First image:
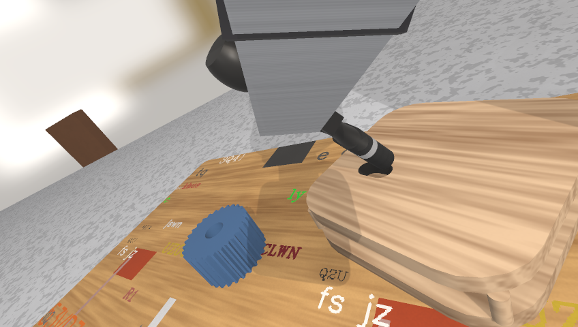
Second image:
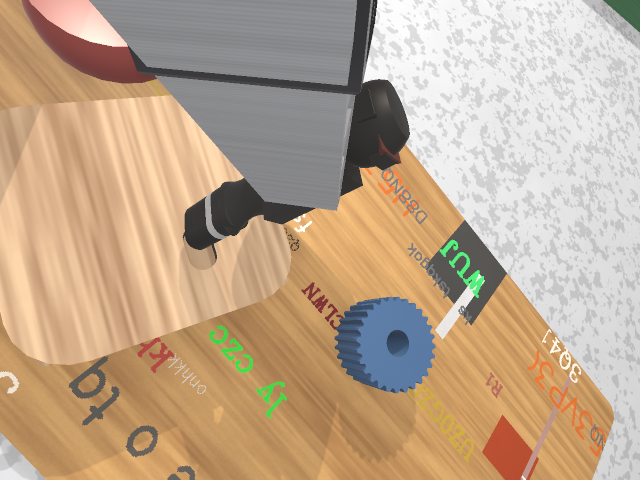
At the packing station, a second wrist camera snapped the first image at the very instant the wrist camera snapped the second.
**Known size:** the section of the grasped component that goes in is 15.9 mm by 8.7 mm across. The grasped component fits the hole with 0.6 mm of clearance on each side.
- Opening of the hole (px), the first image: (374,169)
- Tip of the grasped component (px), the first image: (379,156)
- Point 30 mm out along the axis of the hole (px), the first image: (352,112)
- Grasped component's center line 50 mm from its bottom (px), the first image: (292,100)
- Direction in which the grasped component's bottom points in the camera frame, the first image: [0.75, 0.35, 0.56]
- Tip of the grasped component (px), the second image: (195,228)
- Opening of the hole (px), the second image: (200,247)
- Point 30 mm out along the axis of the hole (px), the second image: (204,225)
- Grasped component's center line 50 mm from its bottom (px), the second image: (301,165)
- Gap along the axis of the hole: 8 mm
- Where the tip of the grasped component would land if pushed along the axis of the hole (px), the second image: (195,234)
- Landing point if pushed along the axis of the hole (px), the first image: (384,170)

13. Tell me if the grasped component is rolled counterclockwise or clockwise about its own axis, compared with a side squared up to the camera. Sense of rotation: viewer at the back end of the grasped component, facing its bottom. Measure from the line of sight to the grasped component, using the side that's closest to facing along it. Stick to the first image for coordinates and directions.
Counterclockwise

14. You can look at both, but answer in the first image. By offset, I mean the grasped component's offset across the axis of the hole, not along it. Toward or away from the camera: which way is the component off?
Toward the camera

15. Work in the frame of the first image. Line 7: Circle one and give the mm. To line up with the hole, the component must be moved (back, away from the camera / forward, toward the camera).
Back, away from the camera, 4 mm

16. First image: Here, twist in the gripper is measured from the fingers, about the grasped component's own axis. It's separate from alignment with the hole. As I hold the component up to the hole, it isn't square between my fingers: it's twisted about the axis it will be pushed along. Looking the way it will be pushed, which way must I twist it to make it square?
Clockwise

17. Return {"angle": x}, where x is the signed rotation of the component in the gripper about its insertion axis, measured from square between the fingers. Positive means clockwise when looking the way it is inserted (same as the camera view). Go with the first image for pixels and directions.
{"angle": -30}

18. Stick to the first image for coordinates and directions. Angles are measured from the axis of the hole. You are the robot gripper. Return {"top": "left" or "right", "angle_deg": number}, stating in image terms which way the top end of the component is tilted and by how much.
{"top": "left", "angle_deg": 23}

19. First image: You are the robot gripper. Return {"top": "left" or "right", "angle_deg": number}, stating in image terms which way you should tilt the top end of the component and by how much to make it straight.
{"top": "right", "angle_deg": 23}

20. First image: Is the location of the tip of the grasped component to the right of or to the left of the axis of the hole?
Right

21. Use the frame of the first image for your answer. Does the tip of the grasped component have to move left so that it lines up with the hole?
Yes

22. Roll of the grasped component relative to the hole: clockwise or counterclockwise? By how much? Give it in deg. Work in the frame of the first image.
Clockwise, 15°

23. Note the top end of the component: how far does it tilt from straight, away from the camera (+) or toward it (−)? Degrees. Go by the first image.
-22°

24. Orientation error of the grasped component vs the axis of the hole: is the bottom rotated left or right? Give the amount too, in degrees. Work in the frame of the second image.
Left, 29°

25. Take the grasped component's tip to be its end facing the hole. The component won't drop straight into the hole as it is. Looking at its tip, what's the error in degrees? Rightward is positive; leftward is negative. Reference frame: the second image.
-29°
